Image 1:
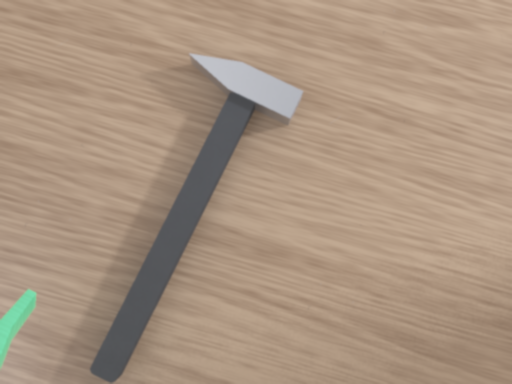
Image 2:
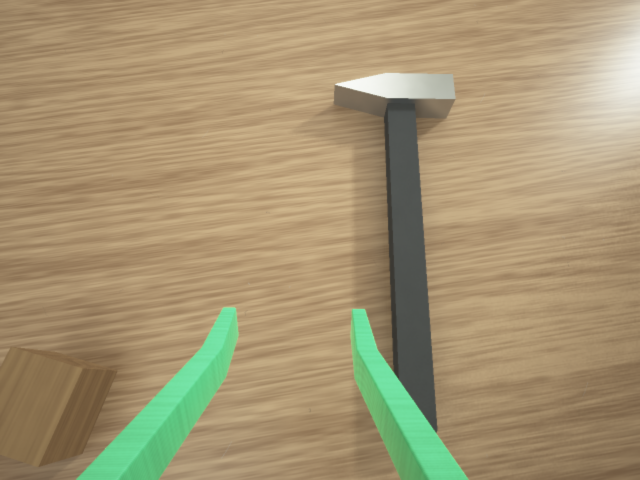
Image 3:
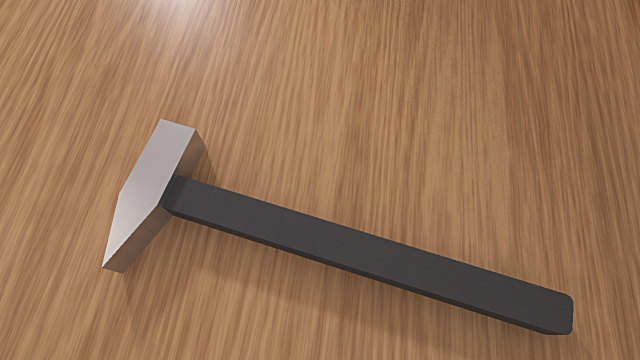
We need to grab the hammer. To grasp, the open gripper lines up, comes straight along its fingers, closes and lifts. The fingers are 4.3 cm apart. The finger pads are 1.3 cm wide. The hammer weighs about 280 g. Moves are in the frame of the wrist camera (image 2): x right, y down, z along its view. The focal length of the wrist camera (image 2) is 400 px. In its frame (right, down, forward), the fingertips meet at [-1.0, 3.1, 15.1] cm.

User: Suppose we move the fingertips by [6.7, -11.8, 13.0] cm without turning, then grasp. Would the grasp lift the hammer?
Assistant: Yes
